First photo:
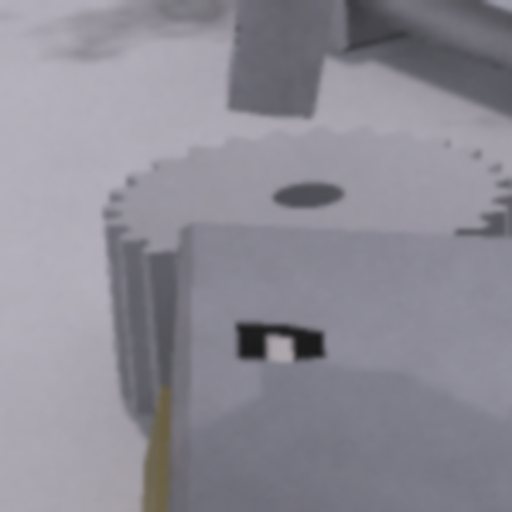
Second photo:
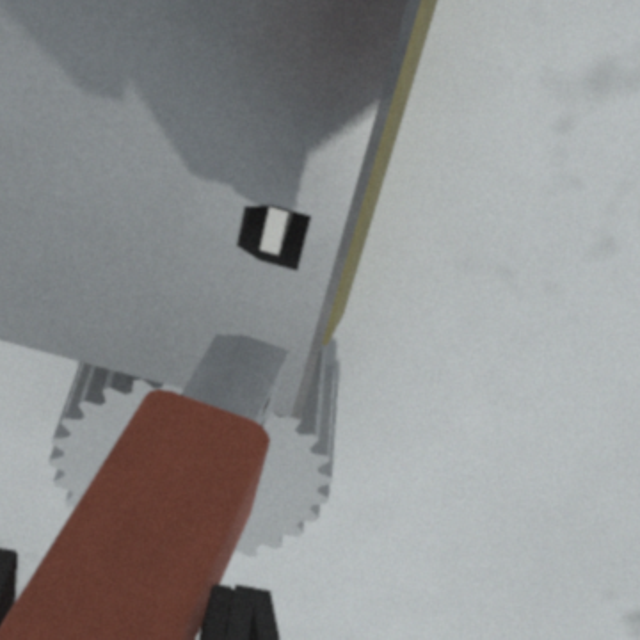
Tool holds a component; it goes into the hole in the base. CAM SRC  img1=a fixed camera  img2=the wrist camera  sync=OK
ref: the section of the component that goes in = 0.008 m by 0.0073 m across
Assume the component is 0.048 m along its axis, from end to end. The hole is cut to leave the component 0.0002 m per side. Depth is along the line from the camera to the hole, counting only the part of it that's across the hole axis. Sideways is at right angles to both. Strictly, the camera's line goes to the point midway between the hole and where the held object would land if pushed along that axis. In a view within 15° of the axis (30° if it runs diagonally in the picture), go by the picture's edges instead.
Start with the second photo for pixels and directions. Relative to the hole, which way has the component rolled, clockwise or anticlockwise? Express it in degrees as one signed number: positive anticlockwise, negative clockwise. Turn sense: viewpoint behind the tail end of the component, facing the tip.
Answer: 0
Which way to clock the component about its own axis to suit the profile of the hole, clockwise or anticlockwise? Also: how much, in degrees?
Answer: 0°
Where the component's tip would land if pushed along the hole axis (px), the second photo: (291, 240)
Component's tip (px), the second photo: (247, 365)
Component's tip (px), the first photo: (269, 102)
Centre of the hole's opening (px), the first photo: (280, 342)
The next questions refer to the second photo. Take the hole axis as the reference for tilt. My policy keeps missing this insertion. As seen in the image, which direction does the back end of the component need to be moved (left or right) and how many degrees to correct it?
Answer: Right, 6 degrees
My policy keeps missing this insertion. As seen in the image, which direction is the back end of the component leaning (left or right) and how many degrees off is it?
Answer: Left, 6 degrees
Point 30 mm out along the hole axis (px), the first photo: (303, 0)
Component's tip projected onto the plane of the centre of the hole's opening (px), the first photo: (254, 341)
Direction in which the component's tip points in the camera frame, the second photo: [0.21, -0.53, 0.82]
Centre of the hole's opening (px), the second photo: (272, 235)
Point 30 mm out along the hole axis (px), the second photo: (201, 423)
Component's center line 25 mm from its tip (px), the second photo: (139, 572)
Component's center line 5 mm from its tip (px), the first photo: (279, 44)
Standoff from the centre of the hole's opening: 21.3 mm
